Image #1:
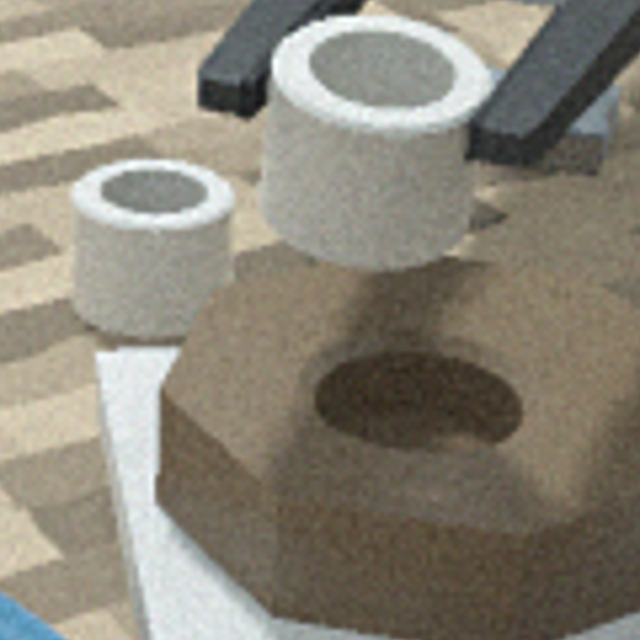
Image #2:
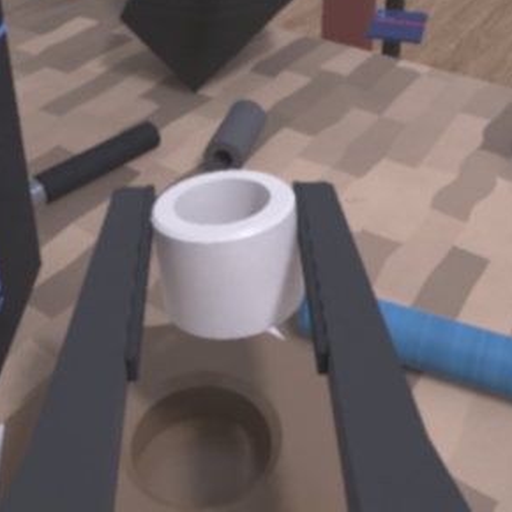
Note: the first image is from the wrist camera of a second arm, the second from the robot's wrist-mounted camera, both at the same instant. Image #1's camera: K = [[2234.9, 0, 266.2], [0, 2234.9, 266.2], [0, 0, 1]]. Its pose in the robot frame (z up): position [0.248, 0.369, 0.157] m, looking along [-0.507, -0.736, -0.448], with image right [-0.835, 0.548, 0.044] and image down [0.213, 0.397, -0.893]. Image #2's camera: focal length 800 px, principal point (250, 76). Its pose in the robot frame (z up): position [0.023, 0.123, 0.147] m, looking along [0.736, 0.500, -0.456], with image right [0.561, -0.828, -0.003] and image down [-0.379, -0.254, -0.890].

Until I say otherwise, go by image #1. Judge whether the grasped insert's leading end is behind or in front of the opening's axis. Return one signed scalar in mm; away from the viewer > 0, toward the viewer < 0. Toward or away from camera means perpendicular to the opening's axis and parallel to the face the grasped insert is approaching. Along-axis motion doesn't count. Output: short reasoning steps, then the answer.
Image #1: lower end at (364, 205), opening at (420, 388)
Image #2: lower end at (234, 294), opening at (201, 434)
Let g be the gap along the axis, d the offset away from image #1's camera, and s the offset to the right in image #1
s ≈ -8.2 mm
In image #1 it looks 20.1 mm out along the axis: 0.87 g + 0.49 d + 0.01 s = 20.1
In image #2 it looks 21.7 mm out along the axis: 0.63 g - 0.76 d - 0.17 s = 21.7
Solving: g = 26.1 mm, d = -5.1 mm
Answer: -5.1
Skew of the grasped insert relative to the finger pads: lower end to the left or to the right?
Left
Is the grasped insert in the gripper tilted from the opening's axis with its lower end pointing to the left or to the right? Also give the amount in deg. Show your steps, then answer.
Lower end at (364, 205)
10 mm back along its center line: (374, 132)
If it were straight, that would be at (370, 124)
The difference has a component of 5.1 px to the right
At about 9.0 px/mm, that's 5.1 / 9.0 = 0.6 mm
Its top leans asin(0.6 / 10) = 3° that way, so its lower end points to the left
Answer: 3° left
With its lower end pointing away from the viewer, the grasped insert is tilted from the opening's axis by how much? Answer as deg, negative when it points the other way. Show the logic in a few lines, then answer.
If it were straight, the grasped insert would be seen about 65° from end-on
It's seen about 55° from end-on
Its top leans 65 - 55 = 10° toward the viewer, so its lower end points away from the viewer
Answer: 10
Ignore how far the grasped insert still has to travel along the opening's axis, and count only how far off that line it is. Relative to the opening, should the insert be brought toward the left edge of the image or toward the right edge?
It should be brought toward the right edge.
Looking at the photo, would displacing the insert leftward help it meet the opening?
No
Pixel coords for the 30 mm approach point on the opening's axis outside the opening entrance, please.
(439, 161)
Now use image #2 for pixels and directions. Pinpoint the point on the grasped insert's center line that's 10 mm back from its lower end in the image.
(227, 244)
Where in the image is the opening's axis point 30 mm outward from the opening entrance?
(195, 308)
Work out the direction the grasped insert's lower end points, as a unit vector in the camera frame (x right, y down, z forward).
[0.11, 0.94, 0.32]
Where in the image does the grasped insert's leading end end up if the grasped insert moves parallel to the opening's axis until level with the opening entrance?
(236, 400)
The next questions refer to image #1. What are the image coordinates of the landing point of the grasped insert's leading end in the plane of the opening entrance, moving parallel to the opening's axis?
(350, 405)
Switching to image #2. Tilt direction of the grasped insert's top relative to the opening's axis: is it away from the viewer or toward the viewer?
Away
